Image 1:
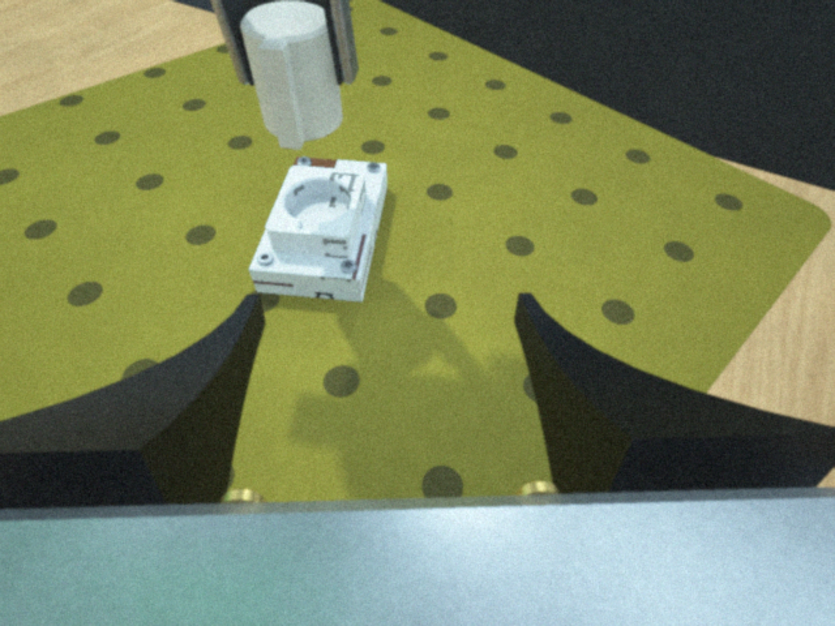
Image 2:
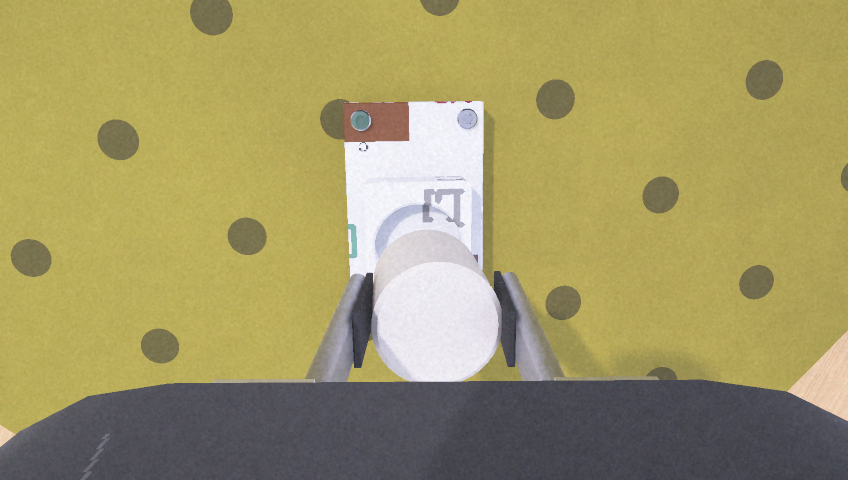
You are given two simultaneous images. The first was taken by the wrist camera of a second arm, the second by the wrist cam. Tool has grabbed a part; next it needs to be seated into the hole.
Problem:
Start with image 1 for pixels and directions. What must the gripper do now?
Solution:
It's lined up and straight, so slide it straight in.
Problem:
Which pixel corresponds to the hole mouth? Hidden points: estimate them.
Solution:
(317, 198)
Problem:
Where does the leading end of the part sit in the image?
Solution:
(304, 121)
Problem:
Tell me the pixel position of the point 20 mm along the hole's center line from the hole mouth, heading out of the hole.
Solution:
(310, 157)
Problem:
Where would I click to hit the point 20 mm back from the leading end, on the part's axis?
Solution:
(294, 64)
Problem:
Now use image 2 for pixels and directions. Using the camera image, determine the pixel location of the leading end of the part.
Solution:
(426, 280)
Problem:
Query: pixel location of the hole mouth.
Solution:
(418, 248)
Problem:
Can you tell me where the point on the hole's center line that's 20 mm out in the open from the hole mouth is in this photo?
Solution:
(422, 265)
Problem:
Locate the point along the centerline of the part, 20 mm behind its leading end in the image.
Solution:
(432, 305)
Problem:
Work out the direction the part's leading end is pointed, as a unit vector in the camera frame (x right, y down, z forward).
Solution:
[-0.07, -0.23, 0.97]
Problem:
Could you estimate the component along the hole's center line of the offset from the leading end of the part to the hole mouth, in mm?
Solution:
35.0
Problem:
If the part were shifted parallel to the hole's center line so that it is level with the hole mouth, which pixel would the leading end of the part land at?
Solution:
(418, 248)
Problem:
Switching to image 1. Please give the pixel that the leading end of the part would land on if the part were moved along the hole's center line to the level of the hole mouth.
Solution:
(317, 198)
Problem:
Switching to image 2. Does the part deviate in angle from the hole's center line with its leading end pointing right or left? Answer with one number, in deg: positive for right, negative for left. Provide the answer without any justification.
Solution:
0
